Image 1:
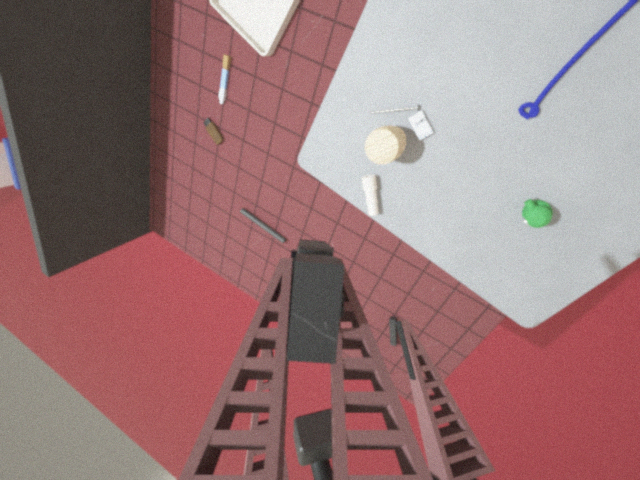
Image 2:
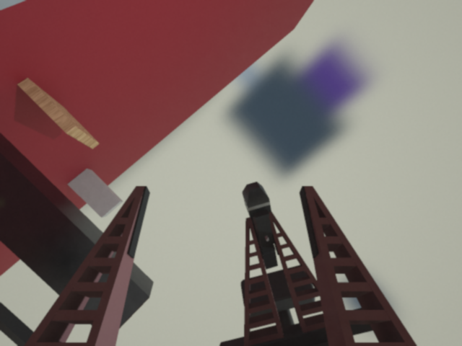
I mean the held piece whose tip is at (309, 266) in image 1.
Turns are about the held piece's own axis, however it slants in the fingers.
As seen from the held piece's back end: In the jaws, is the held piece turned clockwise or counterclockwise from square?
clockwise
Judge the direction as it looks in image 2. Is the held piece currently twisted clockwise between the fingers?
no
